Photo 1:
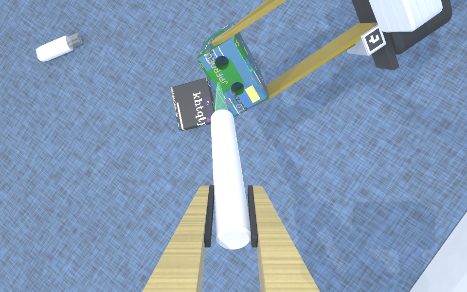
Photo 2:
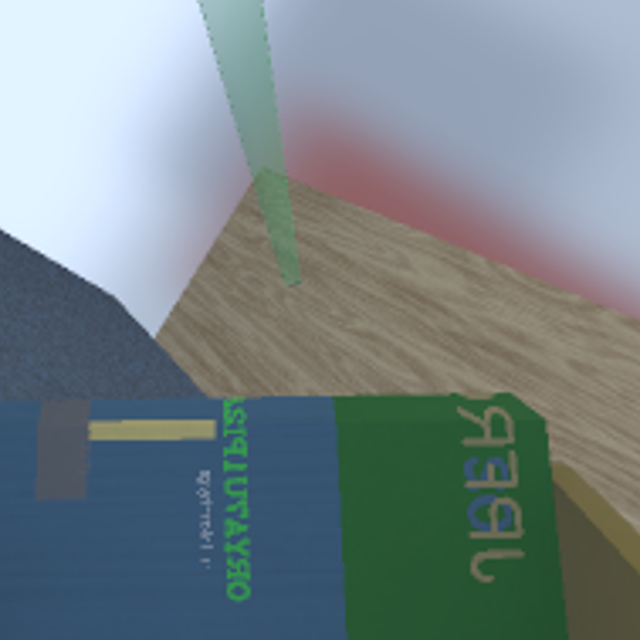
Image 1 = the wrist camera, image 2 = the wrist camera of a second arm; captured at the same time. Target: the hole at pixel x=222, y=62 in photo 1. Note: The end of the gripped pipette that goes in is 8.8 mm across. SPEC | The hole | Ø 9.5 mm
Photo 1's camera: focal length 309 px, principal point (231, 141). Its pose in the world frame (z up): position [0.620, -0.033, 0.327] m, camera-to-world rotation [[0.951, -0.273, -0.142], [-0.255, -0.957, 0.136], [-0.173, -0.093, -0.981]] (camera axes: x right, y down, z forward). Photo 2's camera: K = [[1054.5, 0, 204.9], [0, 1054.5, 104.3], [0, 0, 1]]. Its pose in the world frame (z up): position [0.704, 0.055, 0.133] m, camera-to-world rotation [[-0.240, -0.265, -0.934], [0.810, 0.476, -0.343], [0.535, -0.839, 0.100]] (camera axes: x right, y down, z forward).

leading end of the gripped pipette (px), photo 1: (218, 82)
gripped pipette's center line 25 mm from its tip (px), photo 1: (220, 101)
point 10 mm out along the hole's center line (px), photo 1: (221, 66)
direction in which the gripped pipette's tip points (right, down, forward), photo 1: [-0.08, -0.60, 0.80]
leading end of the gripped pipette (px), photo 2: (292, 284)
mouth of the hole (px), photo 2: (385, 396)
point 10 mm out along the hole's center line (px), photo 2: (378, 289)
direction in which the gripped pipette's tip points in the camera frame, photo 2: [0.19, 0.94, -0.29]
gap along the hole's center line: 11.4 mm
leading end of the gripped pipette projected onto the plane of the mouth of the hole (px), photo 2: (297, 398)
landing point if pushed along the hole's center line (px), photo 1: (219, 78)

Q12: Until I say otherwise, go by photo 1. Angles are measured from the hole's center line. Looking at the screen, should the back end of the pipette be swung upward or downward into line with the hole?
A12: upward

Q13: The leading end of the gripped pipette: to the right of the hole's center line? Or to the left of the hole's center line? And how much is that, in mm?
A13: 2.1 mm left

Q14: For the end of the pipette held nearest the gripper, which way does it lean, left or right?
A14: right

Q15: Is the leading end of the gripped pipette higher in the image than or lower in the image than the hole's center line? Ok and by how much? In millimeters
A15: 10.4 mm lower

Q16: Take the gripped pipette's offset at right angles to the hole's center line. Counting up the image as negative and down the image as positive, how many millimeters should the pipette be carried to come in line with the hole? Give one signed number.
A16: -10.4 mm

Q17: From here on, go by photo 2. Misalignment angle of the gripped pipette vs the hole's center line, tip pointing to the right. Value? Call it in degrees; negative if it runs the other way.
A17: 10

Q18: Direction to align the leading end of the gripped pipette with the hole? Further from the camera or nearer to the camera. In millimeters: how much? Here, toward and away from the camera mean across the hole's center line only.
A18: 6.3 mm nearer
